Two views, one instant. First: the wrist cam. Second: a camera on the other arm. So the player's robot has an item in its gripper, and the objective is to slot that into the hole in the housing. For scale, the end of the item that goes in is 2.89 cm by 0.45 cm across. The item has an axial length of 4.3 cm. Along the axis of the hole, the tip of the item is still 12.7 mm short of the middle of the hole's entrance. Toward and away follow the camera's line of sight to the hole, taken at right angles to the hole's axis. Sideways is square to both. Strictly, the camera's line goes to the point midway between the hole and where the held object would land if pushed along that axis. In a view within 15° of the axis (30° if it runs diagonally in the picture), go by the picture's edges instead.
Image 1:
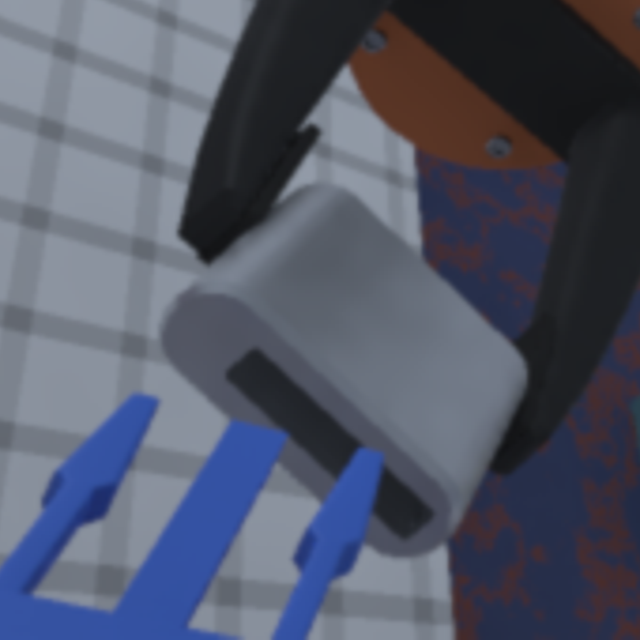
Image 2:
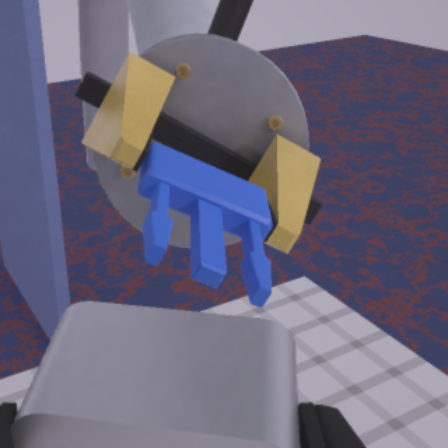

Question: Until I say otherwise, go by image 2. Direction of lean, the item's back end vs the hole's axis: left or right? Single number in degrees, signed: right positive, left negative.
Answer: -7

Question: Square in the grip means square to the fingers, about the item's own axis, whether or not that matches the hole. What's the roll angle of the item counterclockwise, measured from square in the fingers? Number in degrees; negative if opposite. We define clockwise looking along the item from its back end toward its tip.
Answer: -3

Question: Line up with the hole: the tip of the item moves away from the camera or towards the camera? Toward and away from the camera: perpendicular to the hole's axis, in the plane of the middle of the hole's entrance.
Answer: away

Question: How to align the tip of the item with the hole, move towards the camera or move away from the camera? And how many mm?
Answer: away, 5 mm

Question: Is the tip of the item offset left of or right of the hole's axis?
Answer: right

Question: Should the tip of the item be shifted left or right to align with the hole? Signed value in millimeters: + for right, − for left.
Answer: -7

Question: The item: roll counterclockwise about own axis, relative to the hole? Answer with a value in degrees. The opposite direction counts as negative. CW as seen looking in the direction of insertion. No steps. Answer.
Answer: 25
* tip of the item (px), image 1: [254, 441]
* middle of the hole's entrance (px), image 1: [331, 445]
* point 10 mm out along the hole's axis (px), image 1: [290, 502]
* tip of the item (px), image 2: [208, 276]
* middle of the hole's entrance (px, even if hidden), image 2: [158, 331]
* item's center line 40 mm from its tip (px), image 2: [204, 182]
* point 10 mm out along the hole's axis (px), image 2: [166, 298]
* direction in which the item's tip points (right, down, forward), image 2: [-0.04, 0.46, -0.89]
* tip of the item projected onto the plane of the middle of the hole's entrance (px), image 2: [202, 317]
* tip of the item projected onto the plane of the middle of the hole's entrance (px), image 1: [309, 373]
